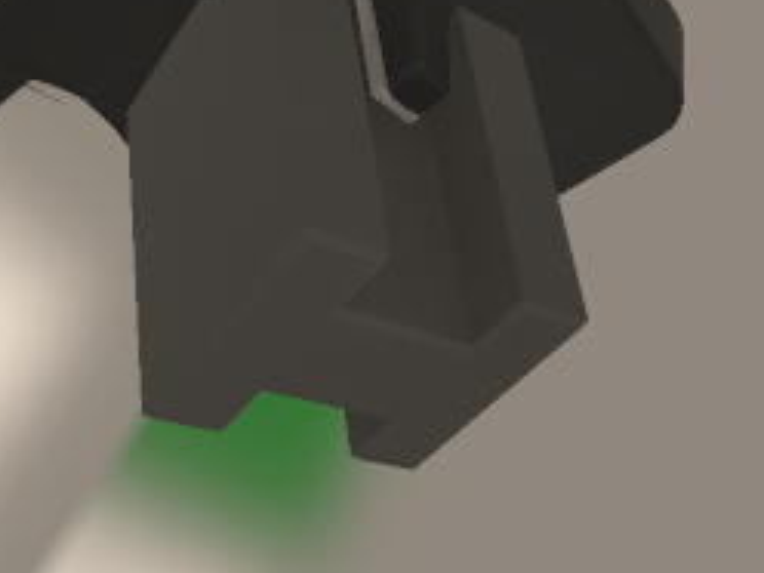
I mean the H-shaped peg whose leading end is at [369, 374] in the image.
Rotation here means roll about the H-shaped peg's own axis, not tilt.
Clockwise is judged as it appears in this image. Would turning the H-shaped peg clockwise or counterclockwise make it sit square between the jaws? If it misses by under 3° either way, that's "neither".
clockwise
